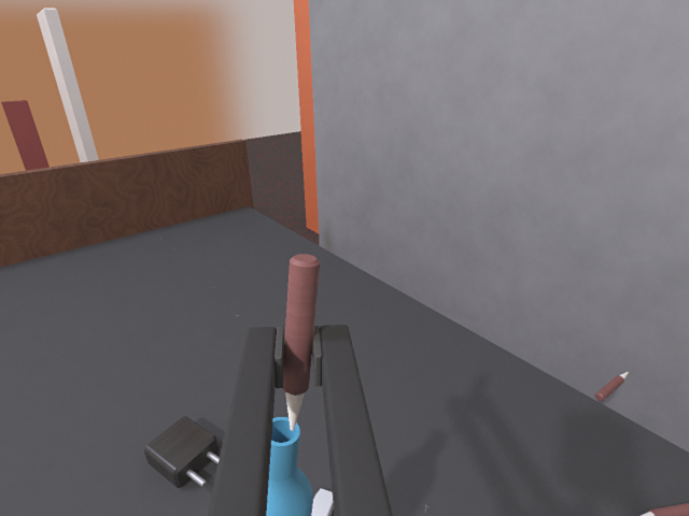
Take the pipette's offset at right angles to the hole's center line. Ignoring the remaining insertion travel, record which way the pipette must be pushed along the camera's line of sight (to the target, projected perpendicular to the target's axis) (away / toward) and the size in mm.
Away, 5.7 mm
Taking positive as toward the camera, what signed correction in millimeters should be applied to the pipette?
-5.7 mm
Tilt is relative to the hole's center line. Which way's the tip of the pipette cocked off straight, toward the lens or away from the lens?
Toward
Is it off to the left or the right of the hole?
right
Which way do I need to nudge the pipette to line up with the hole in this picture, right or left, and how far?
Left, 3.4 mm
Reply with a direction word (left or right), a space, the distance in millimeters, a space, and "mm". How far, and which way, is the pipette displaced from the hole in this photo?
right 3.4 mm
